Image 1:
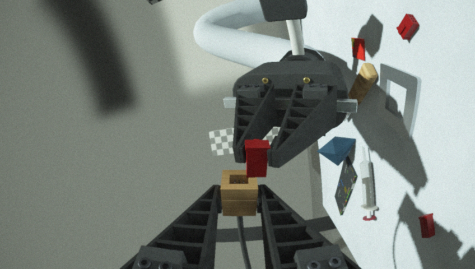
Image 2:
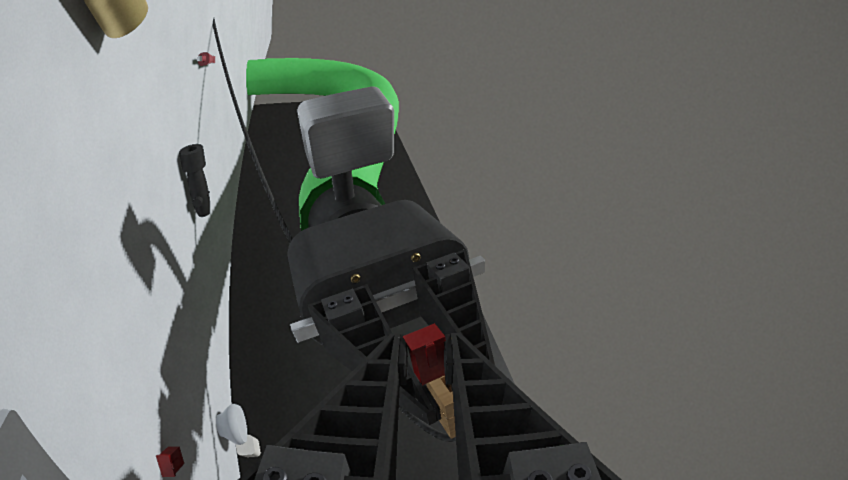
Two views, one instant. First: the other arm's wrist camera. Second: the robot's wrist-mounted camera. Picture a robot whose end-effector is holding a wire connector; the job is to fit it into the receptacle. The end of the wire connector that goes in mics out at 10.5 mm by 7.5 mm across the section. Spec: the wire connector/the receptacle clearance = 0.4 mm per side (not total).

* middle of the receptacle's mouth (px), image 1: (239, 179)
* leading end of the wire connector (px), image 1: (255, 173)
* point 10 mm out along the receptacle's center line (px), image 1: (239, 165)
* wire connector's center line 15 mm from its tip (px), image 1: (257, 150)
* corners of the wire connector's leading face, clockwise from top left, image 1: (246, 169), (264, 169), (266, 177), (246, 177)
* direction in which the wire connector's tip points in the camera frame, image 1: [0.00, 0.88, 0.47]
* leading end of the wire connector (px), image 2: (431, 373)
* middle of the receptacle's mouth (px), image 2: (458, 379)
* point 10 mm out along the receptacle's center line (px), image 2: (456, 361)
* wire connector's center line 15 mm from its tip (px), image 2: (425, 344)
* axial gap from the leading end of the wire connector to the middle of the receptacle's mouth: 6.3 mm
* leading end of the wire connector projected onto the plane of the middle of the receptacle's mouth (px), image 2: (433, 384)
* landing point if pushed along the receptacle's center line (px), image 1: (255, 182)
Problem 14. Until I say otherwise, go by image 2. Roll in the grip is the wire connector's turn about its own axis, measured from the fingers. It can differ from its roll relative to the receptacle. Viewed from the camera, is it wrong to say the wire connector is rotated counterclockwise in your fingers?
No
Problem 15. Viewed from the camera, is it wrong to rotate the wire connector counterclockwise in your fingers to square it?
Yes
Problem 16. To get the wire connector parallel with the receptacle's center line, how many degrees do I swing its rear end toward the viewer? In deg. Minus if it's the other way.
0.0
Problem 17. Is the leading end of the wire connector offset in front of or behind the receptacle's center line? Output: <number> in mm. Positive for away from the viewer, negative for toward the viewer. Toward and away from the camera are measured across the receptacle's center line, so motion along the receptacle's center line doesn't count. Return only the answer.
-0.5
